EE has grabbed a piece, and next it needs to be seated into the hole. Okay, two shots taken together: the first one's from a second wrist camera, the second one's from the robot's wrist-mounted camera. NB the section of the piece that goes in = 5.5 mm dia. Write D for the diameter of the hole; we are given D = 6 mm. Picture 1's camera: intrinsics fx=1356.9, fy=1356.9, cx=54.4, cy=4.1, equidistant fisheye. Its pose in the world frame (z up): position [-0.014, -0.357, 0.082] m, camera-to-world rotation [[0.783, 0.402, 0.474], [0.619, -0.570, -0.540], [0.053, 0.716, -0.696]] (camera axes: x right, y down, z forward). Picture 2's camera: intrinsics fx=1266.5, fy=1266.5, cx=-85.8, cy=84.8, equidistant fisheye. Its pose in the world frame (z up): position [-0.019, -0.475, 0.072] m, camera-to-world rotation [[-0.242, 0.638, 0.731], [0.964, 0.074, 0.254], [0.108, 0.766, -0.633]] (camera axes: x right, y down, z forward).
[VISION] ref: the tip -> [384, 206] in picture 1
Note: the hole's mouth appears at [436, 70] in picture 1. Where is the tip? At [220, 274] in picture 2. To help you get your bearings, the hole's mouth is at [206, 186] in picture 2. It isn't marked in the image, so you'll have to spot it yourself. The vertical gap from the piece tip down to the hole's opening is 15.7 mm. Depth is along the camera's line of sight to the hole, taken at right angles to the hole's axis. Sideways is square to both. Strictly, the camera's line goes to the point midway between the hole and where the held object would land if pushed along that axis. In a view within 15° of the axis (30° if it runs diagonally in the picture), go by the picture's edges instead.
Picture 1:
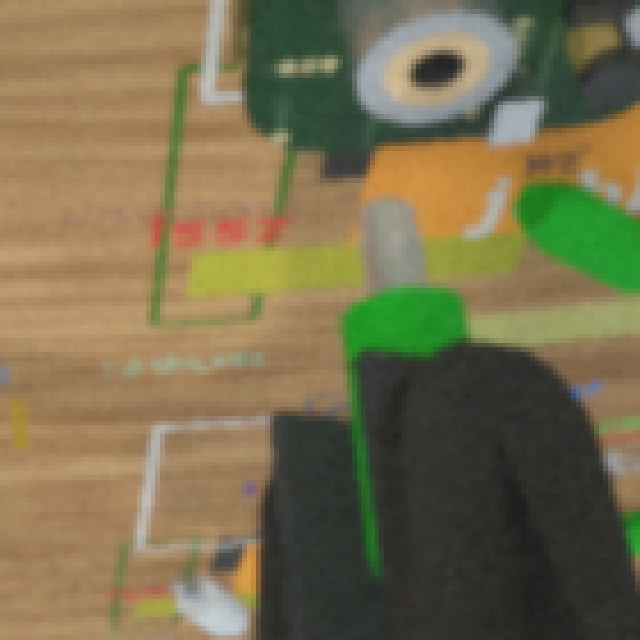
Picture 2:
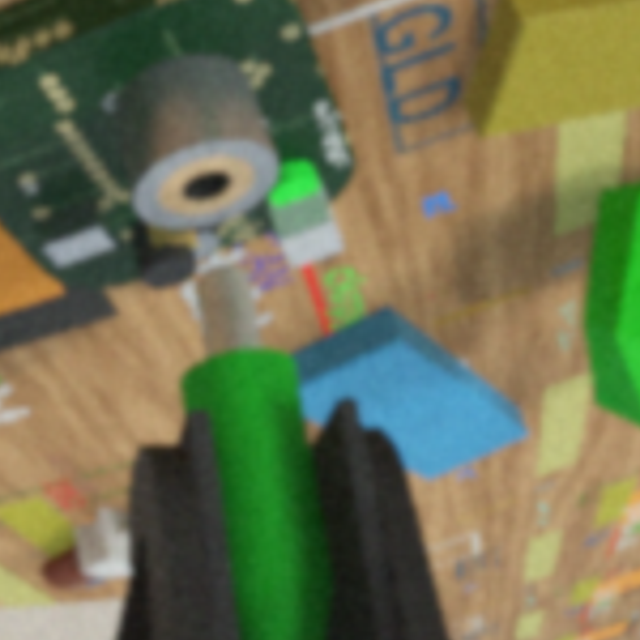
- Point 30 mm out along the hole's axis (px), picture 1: [513, 329]
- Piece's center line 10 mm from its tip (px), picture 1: [400, 304]
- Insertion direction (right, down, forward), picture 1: [-0.05, -0.72, 0.70]
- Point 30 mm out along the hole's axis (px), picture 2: [275, 433]
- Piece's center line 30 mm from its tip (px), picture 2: [266, 567]
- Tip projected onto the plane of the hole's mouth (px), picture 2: [184, 146]
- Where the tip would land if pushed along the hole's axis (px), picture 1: [351, 77]
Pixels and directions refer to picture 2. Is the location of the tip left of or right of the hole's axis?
Left
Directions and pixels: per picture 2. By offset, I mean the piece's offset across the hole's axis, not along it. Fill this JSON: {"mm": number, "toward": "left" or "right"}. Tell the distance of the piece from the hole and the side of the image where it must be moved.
{"mm": 1.1, "toward": "right"}
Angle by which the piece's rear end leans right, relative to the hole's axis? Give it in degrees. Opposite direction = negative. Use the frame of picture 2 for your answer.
-4.9
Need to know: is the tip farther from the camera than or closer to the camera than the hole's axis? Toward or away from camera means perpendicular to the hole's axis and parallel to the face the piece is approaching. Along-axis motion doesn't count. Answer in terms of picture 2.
Closer
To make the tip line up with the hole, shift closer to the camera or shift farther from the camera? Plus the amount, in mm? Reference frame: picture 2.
Farther, 8.8 mm
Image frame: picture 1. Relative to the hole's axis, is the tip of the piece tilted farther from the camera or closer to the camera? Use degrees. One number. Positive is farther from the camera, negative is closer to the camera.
-3.7
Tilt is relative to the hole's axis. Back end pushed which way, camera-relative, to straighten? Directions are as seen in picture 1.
Toward the camera.
